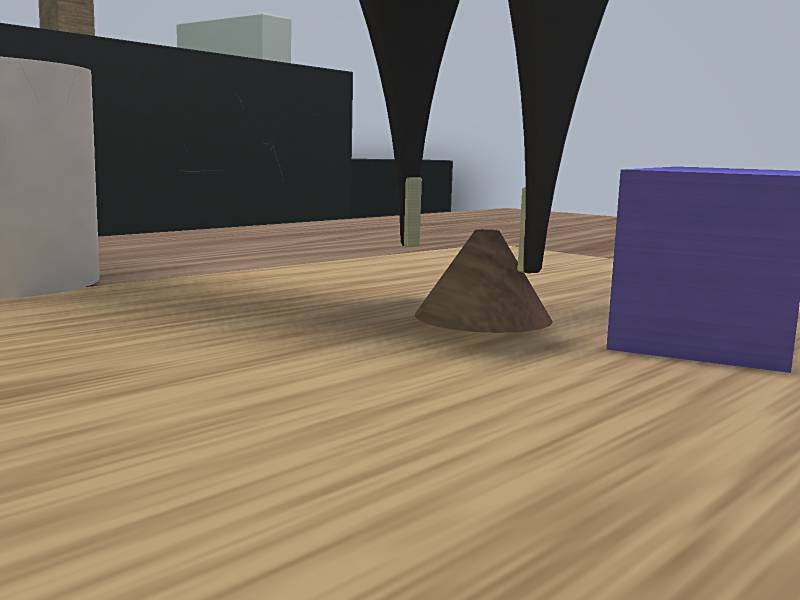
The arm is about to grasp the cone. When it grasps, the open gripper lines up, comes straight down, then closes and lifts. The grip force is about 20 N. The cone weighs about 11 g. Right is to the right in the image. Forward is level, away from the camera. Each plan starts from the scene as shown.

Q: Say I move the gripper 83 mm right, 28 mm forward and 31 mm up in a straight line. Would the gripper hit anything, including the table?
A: Yes

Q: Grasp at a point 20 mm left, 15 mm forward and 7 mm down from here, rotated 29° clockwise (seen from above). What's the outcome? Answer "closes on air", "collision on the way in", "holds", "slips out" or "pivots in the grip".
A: closes on air

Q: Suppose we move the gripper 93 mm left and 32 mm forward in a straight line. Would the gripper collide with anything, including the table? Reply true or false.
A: false

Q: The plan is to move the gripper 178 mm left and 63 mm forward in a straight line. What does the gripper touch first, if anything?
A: The mug
